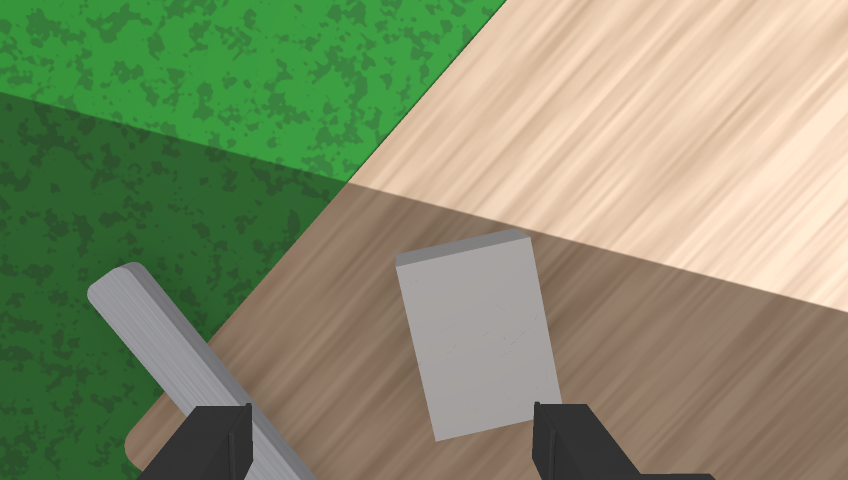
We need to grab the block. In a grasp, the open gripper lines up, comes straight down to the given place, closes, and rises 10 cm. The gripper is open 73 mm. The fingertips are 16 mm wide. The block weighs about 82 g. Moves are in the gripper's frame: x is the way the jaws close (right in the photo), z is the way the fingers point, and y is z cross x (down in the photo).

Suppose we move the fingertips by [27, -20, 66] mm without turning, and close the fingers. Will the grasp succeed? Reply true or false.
true

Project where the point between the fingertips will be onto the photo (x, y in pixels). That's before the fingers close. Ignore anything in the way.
[469, 295]

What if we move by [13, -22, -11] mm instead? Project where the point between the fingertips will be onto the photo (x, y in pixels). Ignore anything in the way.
[449, 365]

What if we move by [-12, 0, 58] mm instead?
[361, 354]

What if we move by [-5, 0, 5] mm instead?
[375, 421]

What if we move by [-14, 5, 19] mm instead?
[345, 415]
